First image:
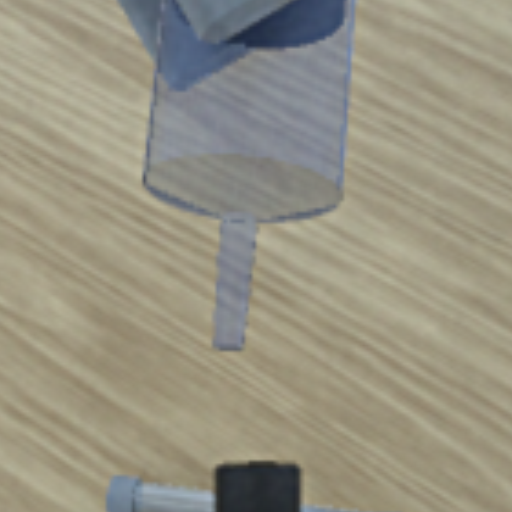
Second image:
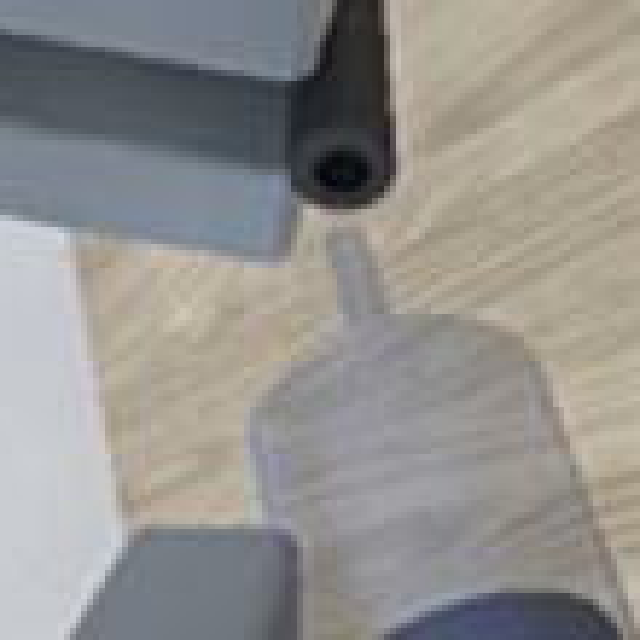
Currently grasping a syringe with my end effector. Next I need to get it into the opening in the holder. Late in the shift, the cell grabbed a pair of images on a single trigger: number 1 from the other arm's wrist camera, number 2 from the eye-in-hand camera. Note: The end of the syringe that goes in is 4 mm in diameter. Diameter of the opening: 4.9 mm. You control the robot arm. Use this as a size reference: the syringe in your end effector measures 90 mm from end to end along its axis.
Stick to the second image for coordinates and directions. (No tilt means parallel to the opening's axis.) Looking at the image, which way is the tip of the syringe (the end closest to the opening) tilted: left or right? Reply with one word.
left

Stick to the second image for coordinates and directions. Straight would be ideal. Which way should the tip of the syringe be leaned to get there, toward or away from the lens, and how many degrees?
Away from the lens, 7°

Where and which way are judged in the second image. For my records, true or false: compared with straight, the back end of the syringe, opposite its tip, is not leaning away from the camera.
False

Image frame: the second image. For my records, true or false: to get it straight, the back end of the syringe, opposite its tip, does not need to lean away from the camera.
True

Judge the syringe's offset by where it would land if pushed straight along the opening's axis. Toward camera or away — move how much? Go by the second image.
2.9 mm away from the camera.
